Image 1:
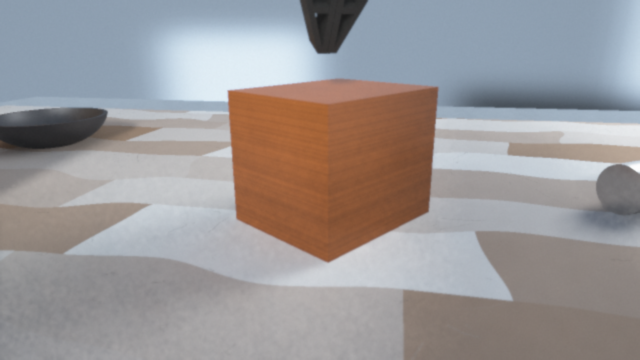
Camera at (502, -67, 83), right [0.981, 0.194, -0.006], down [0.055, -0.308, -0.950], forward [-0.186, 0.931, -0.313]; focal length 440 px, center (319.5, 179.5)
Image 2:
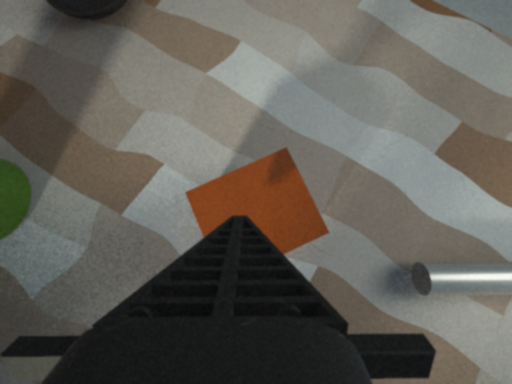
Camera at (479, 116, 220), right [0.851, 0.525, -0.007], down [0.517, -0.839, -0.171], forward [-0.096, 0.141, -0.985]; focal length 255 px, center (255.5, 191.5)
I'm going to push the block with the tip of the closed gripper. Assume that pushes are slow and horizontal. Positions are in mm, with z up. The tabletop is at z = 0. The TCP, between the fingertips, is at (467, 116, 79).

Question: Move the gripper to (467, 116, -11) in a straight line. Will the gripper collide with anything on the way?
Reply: Yes
